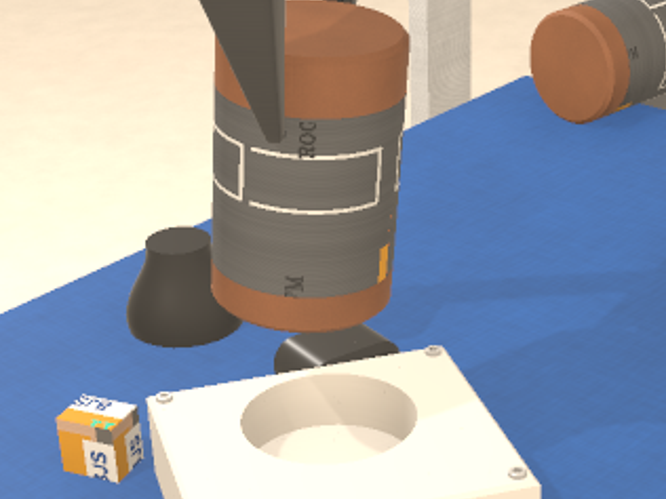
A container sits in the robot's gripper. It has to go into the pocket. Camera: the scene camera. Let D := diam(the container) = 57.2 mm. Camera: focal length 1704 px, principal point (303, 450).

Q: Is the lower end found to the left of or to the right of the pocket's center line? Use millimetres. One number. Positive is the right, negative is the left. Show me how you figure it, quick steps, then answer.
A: Lower end at (300, 294), pocket at (328, 417)
Gap along the axis ≈ 44.5 mm
Pushed straight in, it lands at (308, 413)
Its miss has a component of 20.2 px to the left
Scale that way ≈ 3.01 px/mm
Offset = 20.2 / 3.01 = 6.7 mm
Final answer: -6.7
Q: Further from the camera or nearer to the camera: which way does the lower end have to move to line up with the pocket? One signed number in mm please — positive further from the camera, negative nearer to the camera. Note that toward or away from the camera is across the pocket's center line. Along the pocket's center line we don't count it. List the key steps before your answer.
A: Lower end at (300, 294), pocket at (328, 417)
Gap along the axis ≈ 44.5 mm
Pushed straight in, it lands at (308, 413)
Its miss has a component of 4.4 px further from the camera
Scale that way ≈ 1.53 px/mm
Offset = 4.4 / 1.53 = 2.9 mm
Final answer: -2.9
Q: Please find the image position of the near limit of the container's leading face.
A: (302, 333)
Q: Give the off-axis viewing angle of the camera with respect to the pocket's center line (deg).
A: 59
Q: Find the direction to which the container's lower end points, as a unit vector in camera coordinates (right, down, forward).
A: [-0.04, 0.85, 0.53]
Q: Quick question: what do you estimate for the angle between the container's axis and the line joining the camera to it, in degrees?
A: 63
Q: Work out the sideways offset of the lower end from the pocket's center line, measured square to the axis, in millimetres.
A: 7.3
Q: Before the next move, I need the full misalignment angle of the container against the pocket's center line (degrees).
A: 6
